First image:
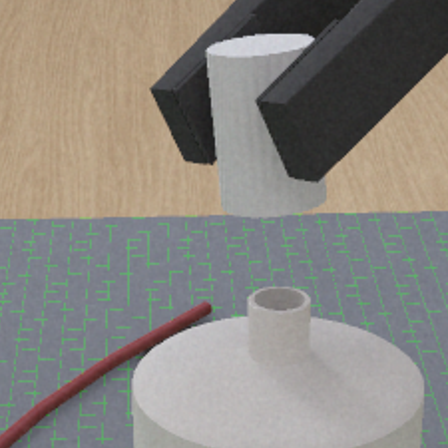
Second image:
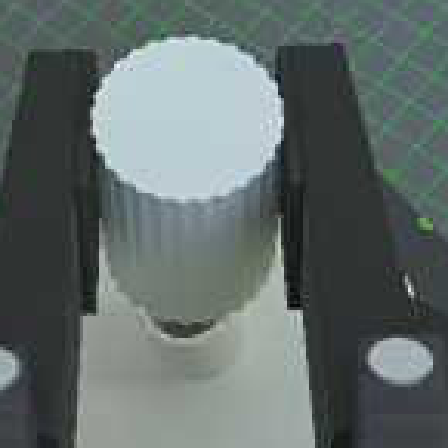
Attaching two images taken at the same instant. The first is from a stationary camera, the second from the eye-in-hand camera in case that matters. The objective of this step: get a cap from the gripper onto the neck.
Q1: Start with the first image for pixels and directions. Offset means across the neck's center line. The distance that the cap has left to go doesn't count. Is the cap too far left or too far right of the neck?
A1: left
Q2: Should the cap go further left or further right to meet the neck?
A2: right
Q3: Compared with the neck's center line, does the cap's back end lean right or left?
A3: Left
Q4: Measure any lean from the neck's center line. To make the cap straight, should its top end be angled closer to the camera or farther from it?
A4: It should be angled closer to the camera.
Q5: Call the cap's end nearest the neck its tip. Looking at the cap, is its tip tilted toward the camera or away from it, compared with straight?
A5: toward
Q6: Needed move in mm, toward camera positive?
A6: 3.2 mm
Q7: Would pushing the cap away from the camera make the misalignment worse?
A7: Yes
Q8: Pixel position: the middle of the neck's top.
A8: [279, 299]
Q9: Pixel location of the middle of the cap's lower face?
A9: [274, 202]
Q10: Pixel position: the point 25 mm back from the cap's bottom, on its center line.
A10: [260, 46]
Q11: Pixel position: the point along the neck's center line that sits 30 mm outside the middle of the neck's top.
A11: [283, 124]
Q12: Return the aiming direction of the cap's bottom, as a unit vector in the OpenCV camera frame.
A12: [0.10, 0.91, 0.41]
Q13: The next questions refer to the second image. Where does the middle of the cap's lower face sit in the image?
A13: [190, 245]
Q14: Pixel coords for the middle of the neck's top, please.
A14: [185, 301]
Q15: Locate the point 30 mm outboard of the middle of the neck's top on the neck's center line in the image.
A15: [134, 165]
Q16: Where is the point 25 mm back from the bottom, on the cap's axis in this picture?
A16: [187, 117]
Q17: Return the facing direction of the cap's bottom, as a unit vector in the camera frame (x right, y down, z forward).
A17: [0.01, 0.57, 0.82]
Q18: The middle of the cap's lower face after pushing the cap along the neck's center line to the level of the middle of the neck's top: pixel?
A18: [214, 312]
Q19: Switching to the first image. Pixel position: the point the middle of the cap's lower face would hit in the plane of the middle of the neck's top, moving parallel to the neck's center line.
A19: [272, 290]
